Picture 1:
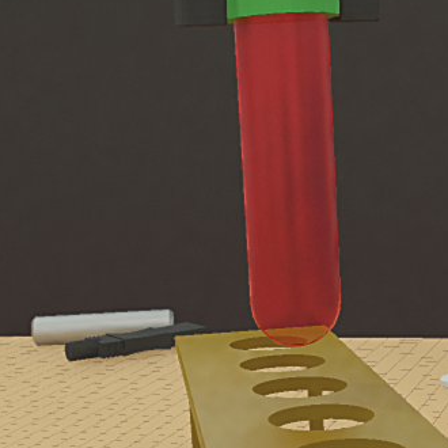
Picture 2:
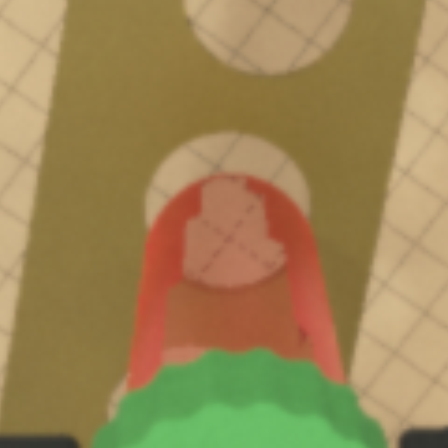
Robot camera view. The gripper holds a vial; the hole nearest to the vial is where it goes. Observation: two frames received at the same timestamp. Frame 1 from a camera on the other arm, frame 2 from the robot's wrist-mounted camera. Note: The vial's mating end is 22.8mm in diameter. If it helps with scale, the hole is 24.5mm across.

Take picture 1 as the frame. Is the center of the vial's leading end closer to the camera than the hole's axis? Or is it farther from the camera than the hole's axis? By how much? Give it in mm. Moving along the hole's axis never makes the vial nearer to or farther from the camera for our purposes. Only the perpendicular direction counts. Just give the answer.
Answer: 0.2 mm farther
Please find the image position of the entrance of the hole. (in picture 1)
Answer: (299,386)
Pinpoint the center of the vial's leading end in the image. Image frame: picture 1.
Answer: (297,345)
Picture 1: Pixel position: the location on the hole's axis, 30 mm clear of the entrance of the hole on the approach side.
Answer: (293,270)
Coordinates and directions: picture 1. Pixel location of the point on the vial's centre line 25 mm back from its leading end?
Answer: (292,247)
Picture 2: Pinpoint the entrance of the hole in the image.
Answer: (228,214)
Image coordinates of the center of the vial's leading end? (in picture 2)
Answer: (229,234)
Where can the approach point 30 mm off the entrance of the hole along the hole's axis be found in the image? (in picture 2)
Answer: (231,280)
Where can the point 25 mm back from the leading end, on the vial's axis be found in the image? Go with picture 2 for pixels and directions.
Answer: (232,293)
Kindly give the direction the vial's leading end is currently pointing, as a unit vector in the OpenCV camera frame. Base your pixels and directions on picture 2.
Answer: [-0.05, -0.17, 0.98]
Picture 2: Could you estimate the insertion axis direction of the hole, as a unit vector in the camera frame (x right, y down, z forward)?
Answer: [-0.05, -0.17, 0.98]
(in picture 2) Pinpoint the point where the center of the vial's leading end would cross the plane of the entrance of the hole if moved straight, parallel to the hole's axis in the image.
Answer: (229,213)
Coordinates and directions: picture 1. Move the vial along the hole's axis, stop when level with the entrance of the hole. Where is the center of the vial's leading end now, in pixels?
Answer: (299,386)
